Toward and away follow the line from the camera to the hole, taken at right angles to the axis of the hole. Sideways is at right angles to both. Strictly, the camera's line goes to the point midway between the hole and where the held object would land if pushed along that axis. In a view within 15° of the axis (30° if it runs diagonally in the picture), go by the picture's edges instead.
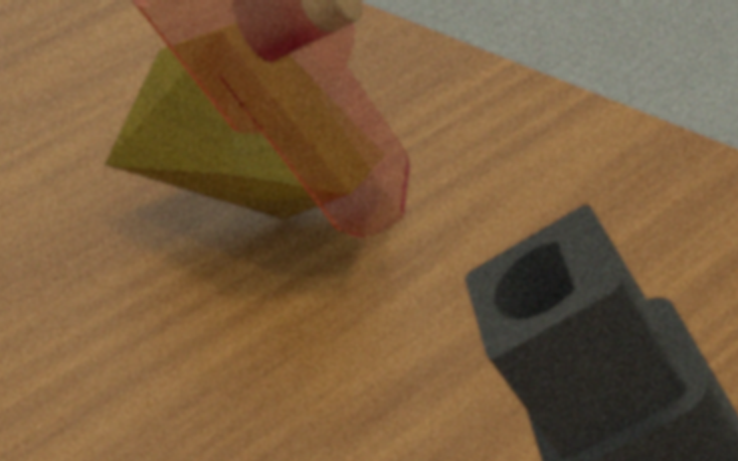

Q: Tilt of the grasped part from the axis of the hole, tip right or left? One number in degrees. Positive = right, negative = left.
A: 0
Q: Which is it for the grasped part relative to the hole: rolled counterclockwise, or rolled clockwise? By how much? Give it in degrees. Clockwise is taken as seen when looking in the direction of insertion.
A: 15° clockwise
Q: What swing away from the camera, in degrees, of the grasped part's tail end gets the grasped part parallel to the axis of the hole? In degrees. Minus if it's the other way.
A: 0
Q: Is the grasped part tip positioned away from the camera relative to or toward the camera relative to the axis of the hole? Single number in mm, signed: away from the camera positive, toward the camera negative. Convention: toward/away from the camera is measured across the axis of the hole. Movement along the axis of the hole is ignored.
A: -2
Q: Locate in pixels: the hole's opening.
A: (539, 279)
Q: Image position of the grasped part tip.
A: (384, 201)
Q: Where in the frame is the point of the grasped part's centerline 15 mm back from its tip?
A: (286, 67)
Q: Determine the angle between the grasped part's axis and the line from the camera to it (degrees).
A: 60
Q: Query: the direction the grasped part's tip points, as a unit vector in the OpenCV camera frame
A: [0.49, 0.54, 0.68]
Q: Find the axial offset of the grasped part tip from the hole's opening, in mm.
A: 17
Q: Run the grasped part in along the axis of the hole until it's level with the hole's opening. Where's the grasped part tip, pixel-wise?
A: (480, 334)
